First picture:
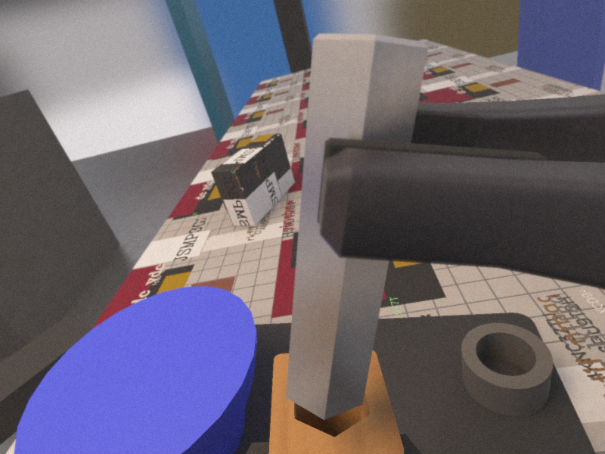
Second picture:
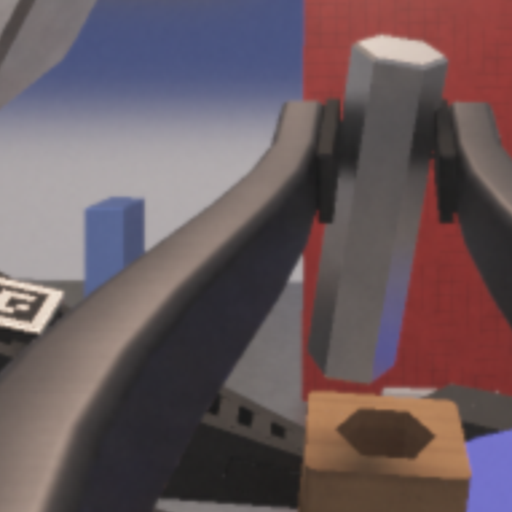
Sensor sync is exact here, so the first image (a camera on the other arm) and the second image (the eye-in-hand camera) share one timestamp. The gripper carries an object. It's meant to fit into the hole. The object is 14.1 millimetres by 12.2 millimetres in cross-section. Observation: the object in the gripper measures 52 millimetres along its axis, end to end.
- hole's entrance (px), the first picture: [330, 398]
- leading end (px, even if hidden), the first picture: [323, 386]
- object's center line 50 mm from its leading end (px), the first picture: [365, 60]
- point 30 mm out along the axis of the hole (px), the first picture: [328, 267]
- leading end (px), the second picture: [349, 360]
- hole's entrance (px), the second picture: [385, 432]
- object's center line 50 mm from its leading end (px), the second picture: [398, 62]
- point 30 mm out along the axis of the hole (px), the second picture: [405, 255]
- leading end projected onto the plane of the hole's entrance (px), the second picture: [343, 424]
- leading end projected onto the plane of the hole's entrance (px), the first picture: [324, 430]

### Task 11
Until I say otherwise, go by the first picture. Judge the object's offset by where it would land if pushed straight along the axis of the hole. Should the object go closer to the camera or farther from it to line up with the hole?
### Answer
Farther

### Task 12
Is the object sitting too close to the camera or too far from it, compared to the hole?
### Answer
Too close

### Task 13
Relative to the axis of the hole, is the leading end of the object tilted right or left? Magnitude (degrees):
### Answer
left, 6 degrees

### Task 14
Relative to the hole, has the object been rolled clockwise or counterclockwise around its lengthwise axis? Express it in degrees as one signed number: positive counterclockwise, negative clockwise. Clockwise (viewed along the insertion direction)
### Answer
-5

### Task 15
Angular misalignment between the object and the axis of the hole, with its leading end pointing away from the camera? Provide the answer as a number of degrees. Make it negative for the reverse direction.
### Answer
-3

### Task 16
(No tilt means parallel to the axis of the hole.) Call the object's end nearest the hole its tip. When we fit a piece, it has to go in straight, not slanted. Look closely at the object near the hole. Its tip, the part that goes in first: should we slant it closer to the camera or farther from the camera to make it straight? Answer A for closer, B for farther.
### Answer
B

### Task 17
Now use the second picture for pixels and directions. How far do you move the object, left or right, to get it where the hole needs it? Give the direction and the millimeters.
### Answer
7 mm right

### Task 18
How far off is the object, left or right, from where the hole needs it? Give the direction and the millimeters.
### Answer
7 mm left
